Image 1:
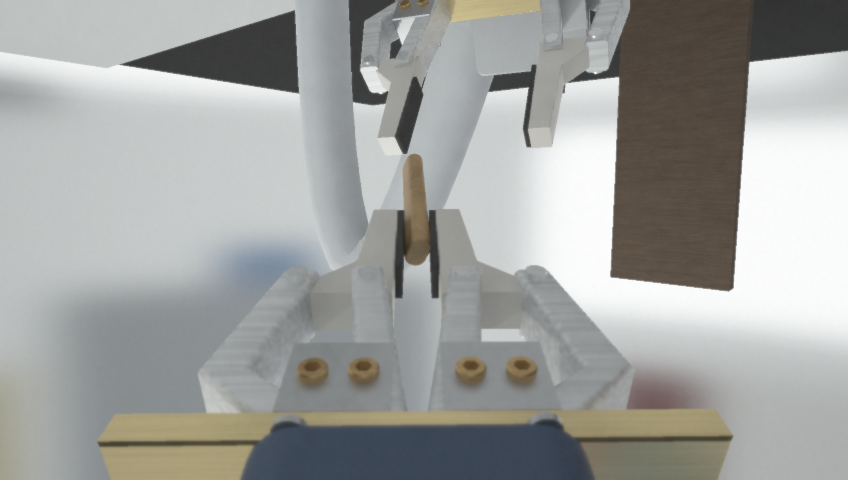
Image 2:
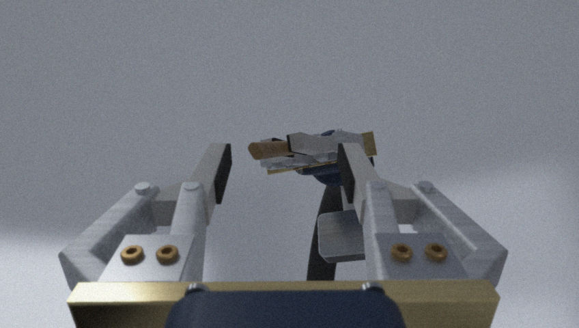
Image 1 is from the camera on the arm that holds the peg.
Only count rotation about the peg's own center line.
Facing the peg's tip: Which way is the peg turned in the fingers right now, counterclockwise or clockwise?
counterclockwise
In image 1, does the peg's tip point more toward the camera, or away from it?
away
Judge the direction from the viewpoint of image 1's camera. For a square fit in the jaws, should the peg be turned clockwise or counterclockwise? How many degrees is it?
counterclockwise, 23.3 deg
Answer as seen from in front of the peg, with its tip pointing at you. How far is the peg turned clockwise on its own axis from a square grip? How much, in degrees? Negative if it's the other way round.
-23.3
